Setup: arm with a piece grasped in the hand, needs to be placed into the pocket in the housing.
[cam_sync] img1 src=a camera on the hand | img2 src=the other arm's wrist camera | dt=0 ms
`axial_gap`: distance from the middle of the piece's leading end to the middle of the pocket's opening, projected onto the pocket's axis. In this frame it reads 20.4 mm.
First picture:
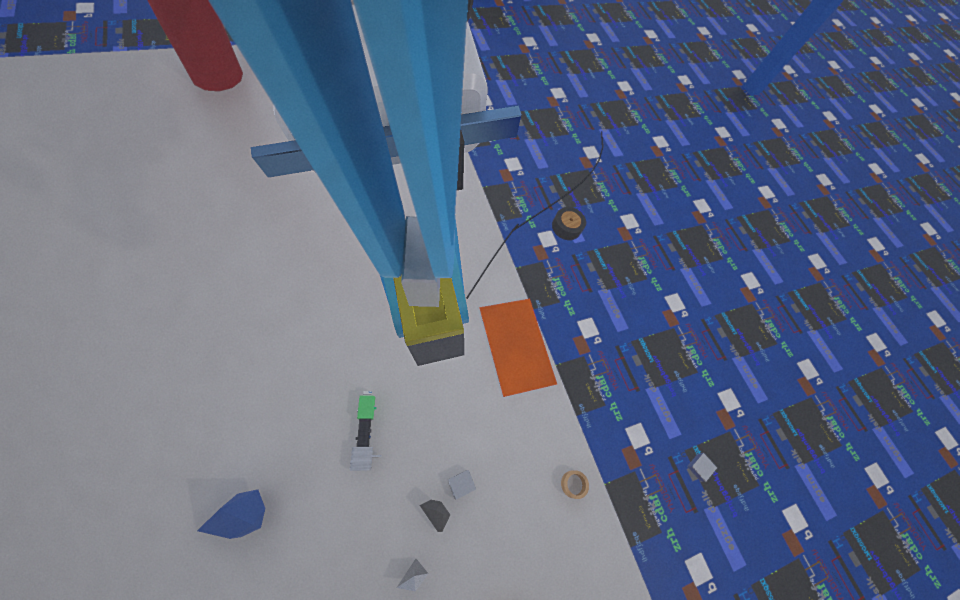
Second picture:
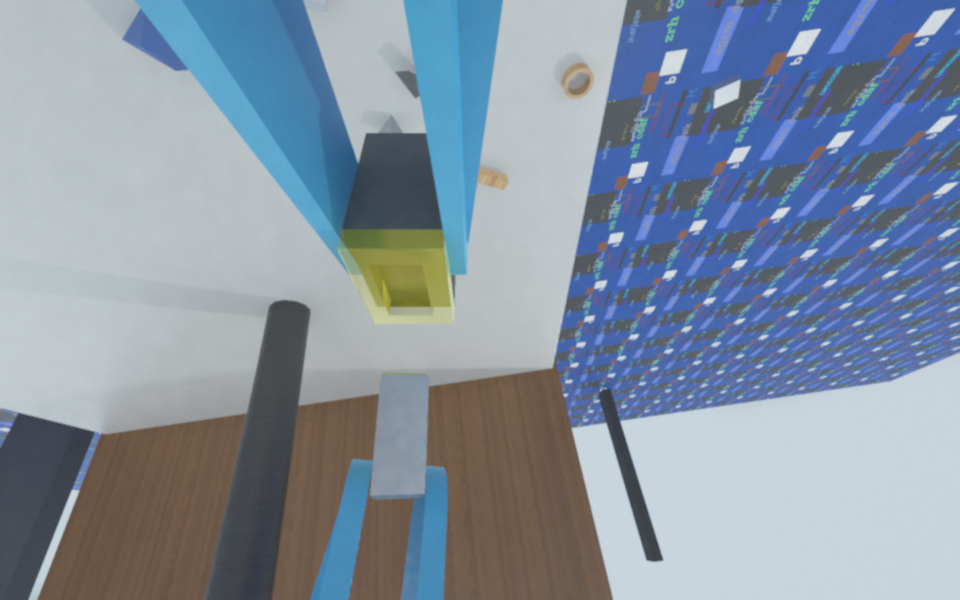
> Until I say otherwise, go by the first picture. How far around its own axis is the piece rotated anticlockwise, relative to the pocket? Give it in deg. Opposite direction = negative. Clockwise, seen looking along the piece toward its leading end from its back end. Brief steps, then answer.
Across its leading end, its midline runs from (413, 277) to (438, 278)
Matched to the pocket, that would run from (413, 280) to (438, 275)
So it's rolled about 14° clockwise
Answer: -14
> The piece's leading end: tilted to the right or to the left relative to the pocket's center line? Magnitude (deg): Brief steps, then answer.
Leading end at (425, 278)
20 mm back along its center line: (421, 249)
If it were straight, that would be at (417, 243)
The difference has a component of 2.0 px to the right
At about 3.95 px/mm, that's 2.0 / 3.95 = 0.5 mm
Its back end leans asin(0.5 / 20) = 1° that way, so its leading end points to the left
Answer: 1° left
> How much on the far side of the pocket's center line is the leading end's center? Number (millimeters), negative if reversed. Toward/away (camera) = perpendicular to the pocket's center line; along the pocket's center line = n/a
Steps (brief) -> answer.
The first picture: leading end at (425, 278), pocket at (426, 295)
The second picture: leading end at (402, 384), pocket at (403, 292)
Let g be the gap along the axis, d the offset away from the first picture's camera, and s the offset to the right in the first picture
s ≈ 1.2 mm
In the first picture it looks 5.3 mm out along the axis: 0.41 g + 0.91 d - 0.01 s = 5.3
In the second picture it looks 18.8 mm out along the axis: 0.84 g - 0.52 d - 0.14 s = 18.8
Solving: g = 20.5 mm, d = -3.4 mm
Answer: -3.4
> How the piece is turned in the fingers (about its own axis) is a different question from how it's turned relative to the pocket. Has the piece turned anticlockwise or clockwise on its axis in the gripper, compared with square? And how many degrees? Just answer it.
1° anticlockwise
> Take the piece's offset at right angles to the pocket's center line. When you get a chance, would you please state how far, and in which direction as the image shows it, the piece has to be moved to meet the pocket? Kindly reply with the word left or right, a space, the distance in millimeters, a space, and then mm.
left 1.2 mm
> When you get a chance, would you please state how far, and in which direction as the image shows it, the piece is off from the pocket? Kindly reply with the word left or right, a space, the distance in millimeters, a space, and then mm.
right 1.2 mm
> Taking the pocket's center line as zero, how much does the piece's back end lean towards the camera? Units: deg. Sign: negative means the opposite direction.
5
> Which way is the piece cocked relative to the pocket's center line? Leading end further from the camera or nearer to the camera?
further
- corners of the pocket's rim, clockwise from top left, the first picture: (406, 273), (435, 267), (447, 319), (416, 325)
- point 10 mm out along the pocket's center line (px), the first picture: (423, 284)
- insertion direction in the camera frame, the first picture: [-0.03, 0.37, 0.93]
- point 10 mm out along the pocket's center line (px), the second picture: (398, 332)
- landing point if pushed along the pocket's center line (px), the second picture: (411, 300)
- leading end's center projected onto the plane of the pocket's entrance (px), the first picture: (431, 303)
